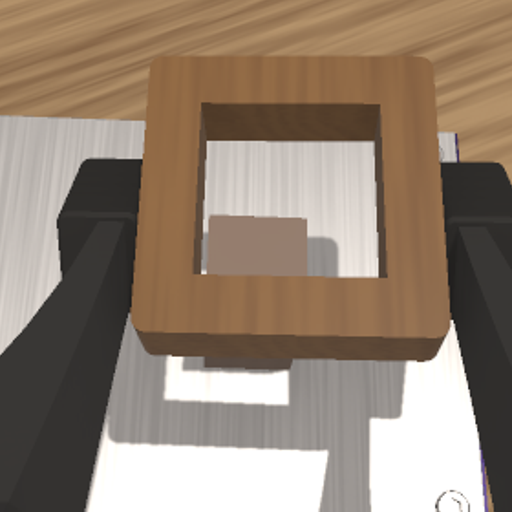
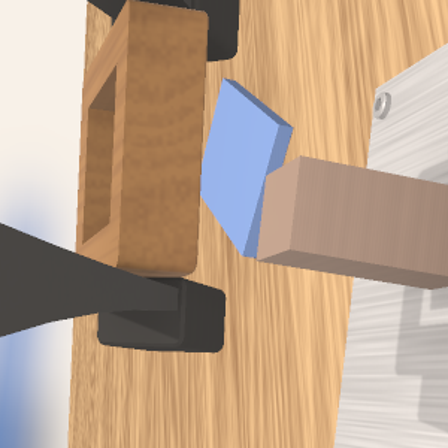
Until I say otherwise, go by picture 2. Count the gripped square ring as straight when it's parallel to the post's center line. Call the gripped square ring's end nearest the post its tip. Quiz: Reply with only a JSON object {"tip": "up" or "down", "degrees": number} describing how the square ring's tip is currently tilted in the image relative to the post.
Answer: {"tip": "up", "degrees": 4.0}

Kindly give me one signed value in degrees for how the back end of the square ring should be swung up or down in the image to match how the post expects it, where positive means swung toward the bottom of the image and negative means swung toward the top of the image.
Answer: -4.0°

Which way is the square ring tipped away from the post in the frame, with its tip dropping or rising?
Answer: rising

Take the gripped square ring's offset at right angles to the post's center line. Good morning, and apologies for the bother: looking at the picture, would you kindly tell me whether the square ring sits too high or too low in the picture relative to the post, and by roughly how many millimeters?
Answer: Too high, by 3 mm
